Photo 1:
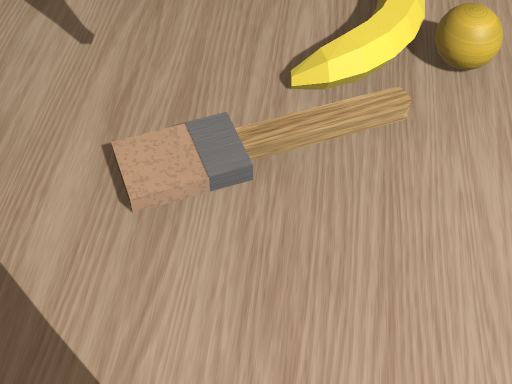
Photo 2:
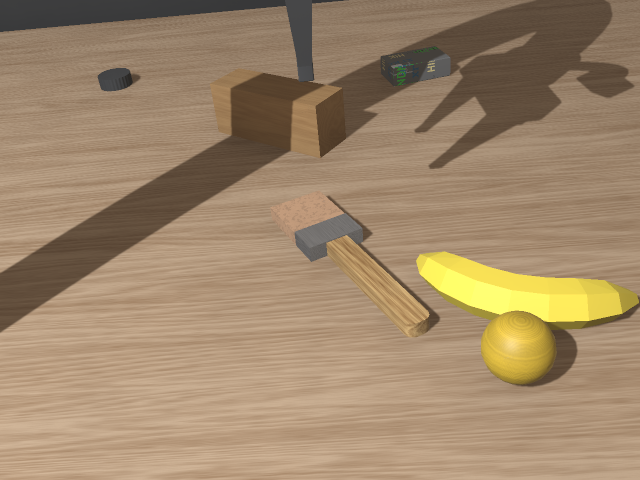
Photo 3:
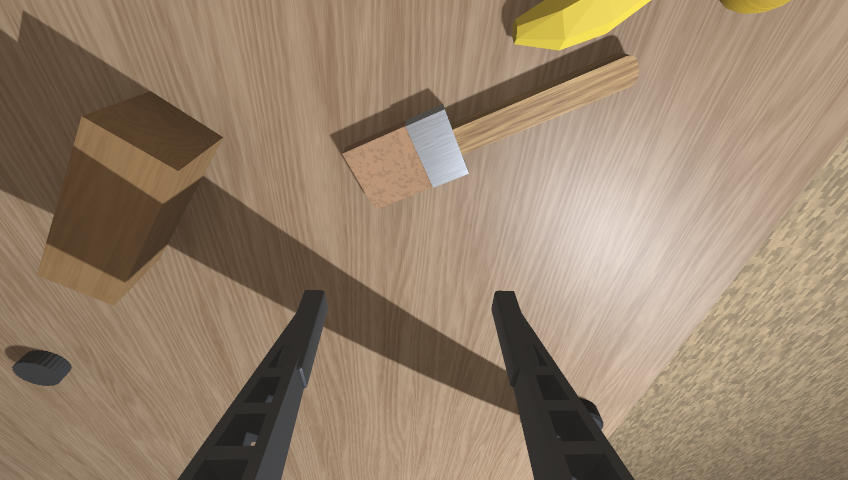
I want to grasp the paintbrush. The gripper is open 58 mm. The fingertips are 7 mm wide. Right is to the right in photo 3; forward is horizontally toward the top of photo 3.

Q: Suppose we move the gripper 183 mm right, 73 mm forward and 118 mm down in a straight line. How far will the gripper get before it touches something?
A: All the way
